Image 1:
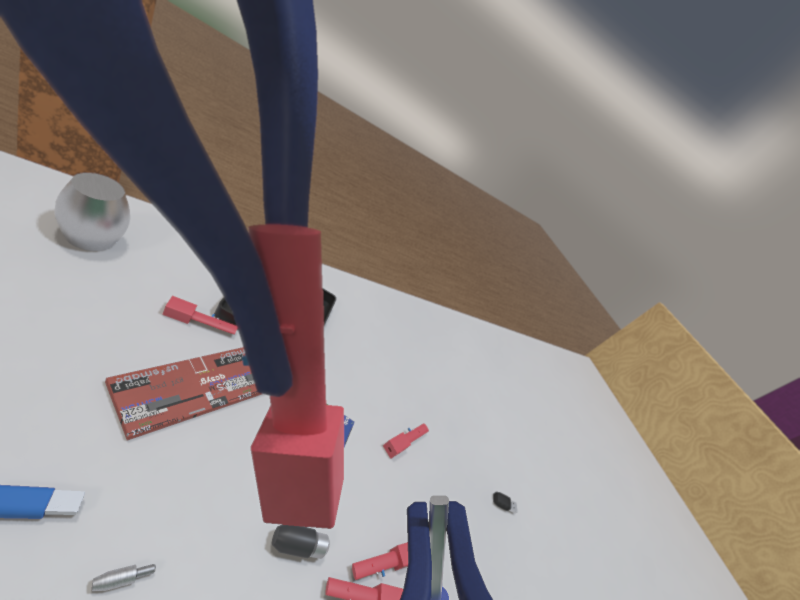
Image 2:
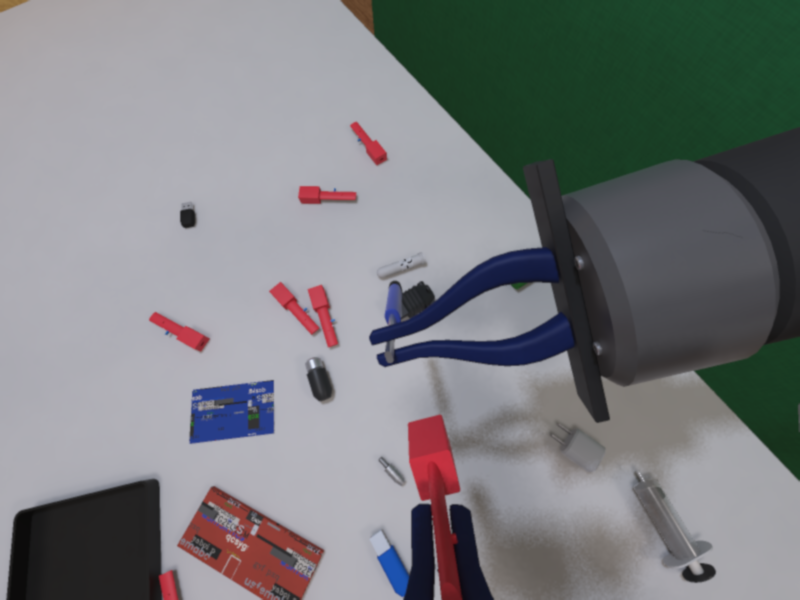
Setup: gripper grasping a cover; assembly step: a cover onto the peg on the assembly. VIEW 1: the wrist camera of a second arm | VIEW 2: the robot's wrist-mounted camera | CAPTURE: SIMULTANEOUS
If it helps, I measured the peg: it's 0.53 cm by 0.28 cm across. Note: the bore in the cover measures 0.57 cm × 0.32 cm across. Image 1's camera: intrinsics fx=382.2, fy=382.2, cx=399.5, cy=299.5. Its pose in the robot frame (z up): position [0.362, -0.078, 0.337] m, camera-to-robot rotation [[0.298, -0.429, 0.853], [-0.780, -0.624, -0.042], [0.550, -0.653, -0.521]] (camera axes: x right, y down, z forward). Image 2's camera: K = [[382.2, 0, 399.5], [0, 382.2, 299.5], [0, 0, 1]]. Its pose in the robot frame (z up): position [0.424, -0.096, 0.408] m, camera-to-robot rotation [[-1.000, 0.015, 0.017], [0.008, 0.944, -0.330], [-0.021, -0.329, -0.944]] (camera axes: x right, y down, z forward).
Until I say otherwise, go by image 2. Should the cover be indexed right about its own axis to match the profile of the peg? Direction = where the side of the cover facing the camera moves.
no
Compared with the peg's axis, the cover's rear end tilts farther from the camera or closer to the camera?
closer
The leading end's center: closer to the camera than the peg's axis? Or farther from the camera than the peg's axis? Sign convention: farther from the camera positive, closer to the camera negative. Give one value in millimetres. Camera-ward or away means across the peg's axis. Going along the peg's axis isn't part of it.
31
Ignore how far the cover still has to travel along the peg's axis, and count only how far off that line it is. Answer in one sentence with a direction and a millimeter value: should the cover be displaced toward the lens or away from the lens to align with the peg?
It should be displaced 31 mm toward the lens.
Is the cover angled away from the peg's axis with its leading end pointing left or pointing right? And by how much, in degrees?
1° left
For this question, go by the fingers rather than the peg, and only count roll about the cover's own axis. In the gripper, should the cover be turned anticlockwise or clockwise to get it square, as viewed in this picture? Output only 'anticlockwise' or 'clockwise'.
clockwise
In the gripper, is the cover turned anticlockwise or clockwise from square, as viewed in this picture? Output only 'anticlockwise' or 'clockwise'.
anticlockwise
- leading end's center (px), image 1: [305, 497]
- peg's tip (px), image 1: [439, 499]
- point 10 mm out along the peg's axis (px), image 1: [441, 474]
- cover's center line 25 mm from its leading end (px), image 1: [300, 425]
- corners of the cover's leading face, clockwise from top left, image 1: [281, 469], [344, 475], [333, 530], [261, 523]
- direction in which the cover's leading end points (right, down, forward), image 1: [-0.07, 0.88, 0.48]
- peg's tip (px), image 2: [389, 357]
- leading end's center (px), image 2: [429, 436]
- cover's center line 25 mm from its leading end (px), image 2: [435, 476]
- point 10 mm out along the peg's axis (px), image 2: [388, 368]
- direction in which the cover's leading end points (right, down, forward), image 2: [0.00, -0.20, 0.98]
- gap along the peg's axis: 9 mm
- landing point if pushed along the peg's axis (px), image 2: [428, 422]
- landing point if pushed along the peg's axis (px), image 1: [310, 522]
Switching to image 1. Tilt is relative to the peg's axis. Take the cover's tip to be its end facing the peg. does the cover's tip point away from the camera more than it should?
yes
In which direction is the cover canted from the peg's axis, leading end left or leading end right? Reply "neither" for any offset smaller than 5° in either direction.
neither
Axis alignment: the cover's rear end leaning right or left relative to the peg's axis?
right
